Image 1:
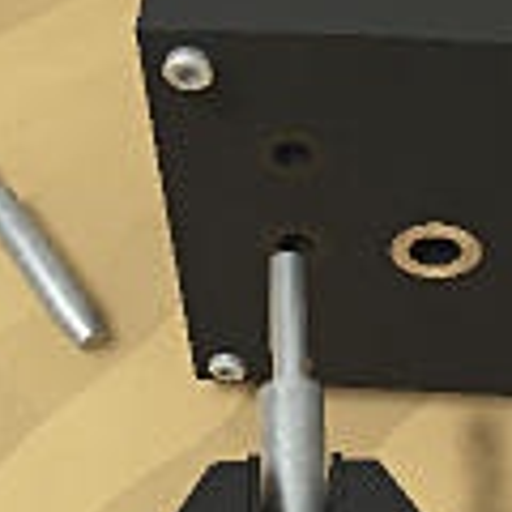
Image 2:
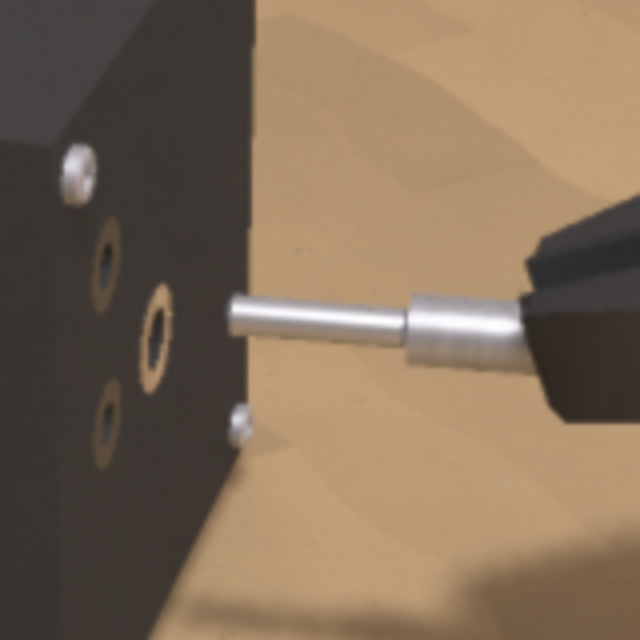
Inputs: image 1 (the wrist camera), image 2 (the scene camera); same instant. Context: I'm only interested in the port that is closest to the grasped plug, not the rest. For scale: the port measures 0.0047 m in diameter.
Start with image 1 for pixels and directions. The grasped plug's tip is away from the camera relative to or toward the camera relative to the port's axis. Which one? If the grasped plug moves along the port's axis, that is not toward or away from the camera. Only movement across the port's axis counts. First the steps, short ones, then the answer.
Image 1: tip at x=287, y=258, port at x=292, y=155
Image 2: tip at x=227, y=314, port at x=105, y=265
Let g be the gap along the axis, d the offset away from image 1's camera, and s the offset to the right in image 1
s ≈ 0.4 mm
In image 1 it looks 12.0 mm out along the axis: 0.77 g + 0.64 d = 12.0
In image 2 it looks 3.2 mm across the axis (down is positive): 0.91 d - 0.42 s = 3.2
Solving: g = 12.5 mm, d = 3.7 mm
Final answer: away
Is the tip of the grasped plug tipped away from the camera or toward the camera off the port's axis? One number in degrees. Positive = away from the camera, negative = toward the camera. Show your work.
If it were straight, the grasped plug would be seen about 55° from end-on
It's seen about 55° from end-on
Its rear end leans 55 - 55 = 0°
Final answer: 0
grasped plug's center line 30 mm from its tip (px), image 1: x=294, y=493
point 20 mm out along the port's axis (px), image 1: x=279, y=294
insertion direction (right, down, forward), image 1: [0.08, -0.88, 0.46]
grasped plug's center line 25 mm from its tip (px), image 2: x=482, y=334
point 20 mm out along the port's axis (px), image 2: x=302, y=291
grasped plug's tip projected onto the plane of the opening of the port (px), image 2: x=106, y=298
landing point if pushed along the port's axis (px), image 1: x=294, y=174
